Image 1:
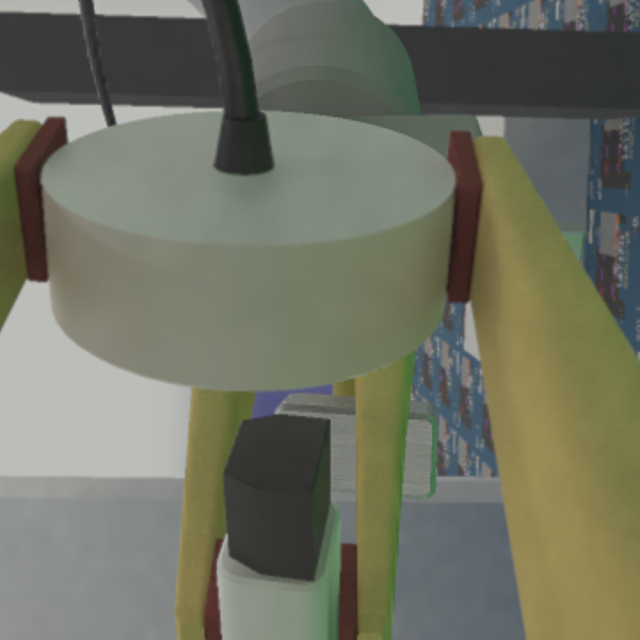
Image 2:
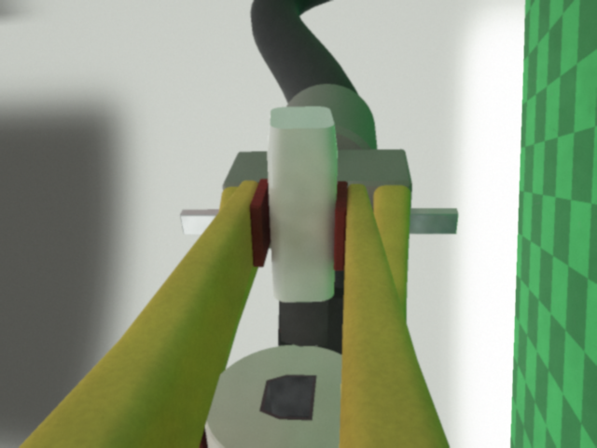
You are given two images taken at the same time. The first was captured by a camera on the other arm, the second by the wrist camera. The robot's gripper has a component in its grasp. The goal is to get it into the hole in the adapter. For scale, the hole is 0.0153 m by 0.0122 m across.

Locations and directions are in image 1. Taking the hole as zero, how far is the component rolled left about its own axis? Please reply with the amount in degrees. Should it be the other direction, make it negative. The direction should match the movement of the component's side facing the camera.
7
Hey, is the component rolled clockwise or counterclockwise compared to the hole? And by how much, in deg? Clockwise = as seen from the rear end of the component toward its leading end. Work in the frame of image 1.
counterclockwise, 7°
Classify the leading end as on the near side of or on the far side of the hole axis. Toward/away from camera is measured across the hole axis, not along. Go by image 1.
near side
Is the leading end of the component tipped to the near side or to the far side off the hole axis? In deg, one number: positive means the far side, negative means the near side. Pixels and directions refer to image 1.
-5
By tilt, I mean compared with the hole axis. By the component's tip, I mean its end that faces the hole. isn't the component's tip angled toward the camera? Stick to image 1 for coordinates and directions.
yes
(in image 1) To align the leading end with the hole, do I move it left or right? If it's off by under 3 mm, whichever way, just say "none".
left
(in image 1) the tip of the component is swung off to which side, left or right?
left
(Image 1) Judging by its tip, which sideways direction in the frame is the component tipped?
Left
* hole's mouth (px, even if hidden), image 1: (243, 291)
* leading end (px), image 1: (276, 449)
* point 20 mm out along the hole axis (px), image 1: (242, 432)
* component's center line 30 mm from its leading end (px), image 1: (283, 620)
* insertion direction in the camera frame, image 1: [0.01, -0.93, -0.36]
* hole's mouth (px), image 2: (288, 395)
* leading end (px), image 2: (303, 327)
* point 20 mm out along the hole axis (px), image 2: (284, 334)
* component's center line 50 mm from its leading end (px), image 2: (301, 144)
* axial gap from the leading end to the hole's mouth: 21 mm
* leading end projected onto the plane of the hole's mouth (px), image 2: (306, 390)
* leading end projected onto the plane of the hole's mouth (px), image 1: (280, 301)
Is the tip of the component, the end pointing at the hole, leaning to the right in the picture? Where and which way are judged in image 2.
No
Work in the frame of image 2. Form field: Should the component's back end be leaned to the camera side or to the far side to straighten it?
The back end should be leaned 5° to the far side.
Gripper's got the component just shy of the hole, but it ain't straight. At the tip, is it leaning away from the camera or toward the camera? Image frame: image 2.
Away
